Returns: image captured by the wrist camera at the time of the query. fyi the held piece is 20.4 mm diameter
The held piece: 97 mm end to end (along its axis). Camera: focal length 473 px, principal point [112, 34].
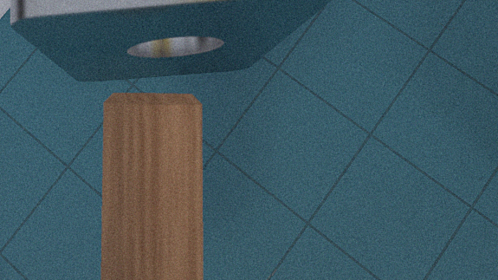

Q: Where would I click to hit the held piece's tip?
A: [152, 93]
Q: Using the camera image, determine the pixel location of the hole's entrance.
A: [175, 48]
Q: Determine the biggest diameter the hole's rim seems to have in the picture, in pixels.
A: 97
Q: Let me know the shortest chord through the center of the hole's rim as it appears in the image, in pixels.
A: 19
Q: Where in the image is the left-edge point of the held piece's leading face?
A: [113, 92]
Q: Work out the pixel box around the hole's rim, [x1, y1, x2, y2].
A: [127, 36, 223, 57]
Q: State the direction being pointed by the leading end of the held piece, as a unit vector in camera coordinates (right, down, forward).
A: [0.01, -0.99, 0.11]
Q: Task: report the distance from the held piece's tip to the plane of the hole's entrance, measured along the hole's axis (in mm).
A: 11
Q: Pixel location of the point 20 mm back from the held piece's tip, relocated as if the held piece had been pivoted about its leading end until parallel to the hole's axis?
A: [160, 193]
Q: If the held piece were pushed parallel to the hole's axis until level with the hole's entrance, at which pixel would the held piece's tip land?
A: [147, 40]
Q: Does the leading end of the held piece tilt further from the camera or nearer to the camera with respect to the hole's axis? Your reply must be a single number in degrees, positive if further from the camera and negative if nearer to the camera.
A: -7
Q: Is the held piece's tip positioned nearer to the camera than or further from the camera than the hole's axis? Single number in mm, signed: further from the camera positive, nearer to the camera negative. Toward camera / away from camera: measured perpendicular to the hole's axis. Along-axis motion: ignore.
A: -11
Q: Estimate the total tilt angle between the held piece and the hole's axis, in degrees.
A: 9
